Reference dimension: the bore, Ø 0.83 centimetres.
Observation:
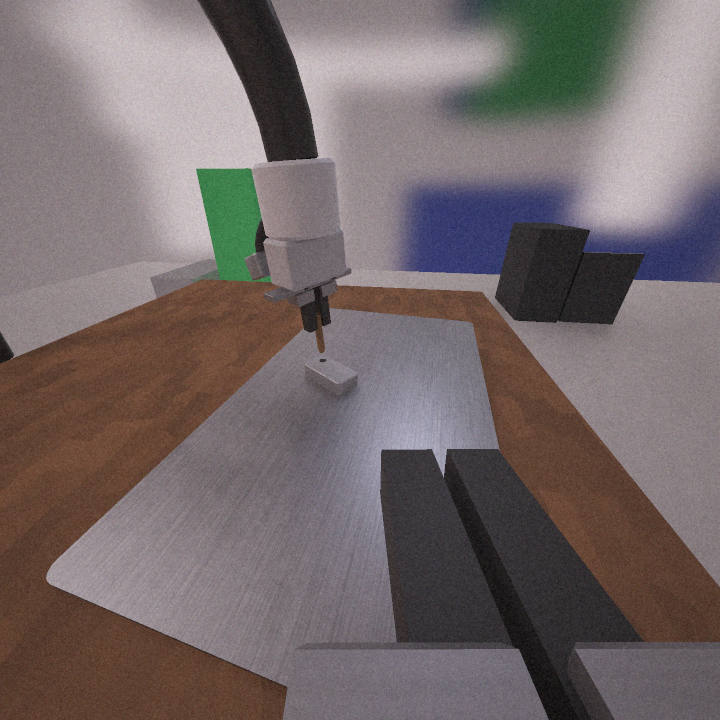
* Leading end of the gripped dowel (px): [321, 351]
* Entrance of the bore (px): [323, 360]
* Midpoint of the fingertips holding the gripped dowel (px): [317, 326]
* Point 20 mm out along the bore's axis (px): [322, 344]
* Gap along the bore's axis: 11.3 mm
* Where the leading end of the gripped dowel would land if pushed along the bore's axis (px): [322, 360]
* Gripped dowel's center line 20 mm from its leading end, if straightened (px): [321, 335]
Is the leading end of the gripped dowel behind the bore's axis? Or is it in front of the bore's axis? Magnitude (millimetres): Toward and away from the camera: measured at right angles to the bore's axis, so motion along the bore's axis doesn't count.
Can't tell exactly from this view: somewhere between 8.0 mm in front and 2.0 mm behind. I'd look again from closer, or from another side.
